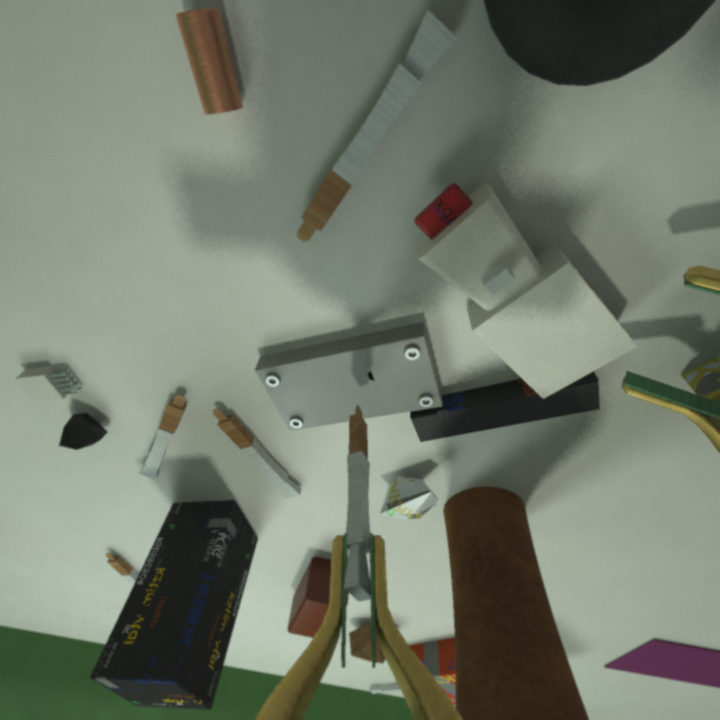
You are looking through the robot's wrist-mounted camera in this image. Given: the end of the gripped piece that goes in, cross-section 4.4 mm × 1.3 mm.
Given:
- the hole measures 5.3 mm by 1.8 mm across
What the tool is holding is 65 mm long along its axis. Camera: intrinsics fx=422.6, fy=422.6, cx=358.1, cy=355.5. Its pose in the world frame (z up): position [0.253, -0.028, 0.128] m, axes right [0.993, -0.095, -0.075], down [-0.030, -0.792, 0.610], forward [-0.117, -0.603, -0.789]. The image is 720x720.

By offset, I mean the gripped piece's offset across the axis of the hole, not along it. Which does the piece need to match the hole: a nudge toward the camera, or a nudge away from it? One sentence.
It needs a nudge toward the camera.
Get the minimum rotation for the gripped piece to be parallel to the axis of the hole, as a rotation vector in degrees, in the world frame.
[-1, -4, 0]
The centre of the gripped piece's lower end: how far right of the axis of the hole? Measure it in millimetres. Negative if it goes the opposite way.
-3.4
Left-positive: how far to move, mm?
-3.4 mm
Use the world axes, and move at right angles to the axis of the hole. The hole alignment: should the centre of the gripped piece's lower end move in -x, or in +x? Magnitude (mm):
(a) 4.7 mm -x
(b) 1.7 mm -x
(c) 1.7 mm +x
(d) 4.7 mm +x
d
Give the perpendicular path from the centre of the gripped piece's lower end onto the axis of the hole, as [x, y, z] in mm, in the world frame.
[4.7, 7.8, 0.0]
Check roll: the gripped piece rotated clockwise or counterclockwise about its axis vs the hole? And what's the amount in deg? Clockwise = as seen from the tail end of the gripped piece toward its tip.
Counterclockwise, 7°
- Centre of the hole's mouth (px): (370, 376)
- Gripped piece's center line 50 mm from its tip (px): (358, 537)
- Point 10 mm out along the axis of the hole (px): (369, 394)
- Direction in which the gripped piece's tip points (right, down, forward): [0.00, -0.63, 0.78]
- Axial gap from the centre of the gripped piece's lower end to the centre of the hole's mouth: 8.0 mm
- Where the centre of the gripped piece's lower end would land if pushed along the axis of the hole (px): (360, 392)
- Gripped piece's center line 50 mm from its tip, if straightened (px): (344, 534)
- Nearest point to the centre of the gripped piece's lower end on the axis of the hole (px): (369, 390)
